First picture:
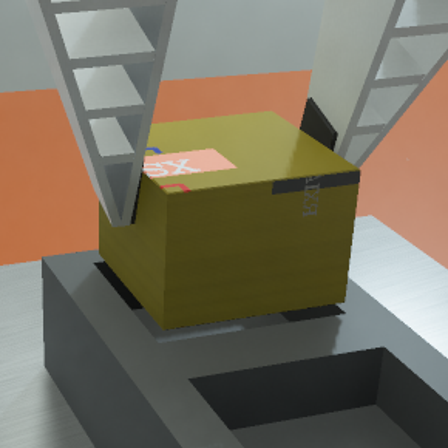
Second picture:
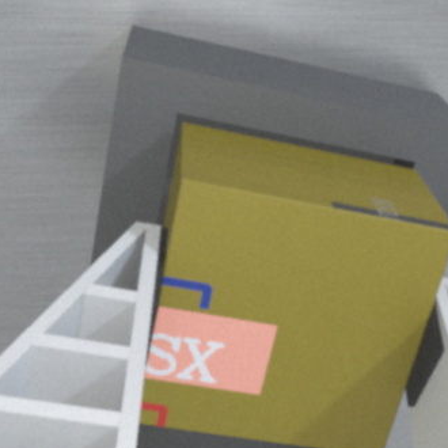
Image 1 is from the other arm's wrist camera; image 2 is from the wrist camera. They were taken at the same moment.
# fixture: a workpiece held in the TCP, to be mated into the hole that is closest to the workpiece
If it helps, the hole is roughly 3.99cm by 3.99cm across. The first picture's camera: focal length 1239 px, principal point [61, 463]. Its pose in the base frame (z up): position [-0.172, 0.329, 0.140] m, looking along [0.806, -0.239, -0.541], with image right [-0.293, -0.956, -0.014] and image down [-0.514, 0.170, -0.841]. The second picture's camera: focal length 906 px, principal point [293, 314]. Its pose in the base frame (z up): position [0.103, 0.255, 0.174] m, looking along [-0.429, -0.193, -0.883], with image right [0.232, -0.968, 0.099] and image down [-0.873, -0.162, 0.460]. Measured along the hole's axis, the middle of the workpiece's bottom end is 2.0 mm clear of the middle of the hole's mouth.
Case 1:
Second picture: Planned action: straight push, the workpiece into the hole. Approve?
Yes. It's lined up and straight, so guide it straight in.
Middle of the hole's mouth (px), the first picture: [214, 287]
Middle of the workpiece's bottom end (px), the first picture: [216, 277]
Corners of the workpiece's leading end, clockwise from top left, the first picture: [98, 254], [262, 232], [344, 303], [162, 331]
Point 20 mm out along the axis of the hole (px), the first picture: [219, 195]
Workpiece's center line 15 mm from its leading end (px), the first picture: [220, 209]
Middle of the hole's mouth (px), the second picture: [272, 249]
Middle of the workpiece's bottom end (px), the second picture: [275, 254]
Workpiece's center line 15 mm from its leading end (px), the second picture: [283, 293]
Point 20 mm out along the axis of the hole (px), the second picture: [282, 301]
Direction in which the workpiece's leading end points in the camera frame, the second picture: [-0.10, -0.46, 0.88]
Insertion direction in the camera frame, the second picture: [-0.10, -0.46, 0.88]
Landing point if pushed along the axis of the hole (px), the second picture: [274, 249]
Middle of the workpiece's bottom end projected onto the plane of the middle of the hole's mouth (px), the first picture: [216, 287]
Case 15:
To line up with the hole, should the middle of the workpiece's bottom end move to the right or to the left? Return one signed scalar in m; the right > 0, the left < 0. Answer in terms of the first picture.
-0.0004
